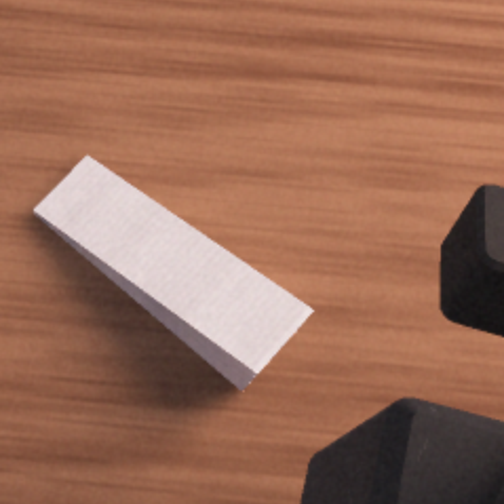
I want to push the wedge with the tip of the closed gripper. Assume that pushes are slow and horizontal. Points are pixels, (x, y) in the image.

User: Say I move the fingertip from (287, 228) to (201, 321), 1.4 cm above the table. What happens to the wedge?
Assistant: It slides, and turns clockwise by about 35° (seen from above).
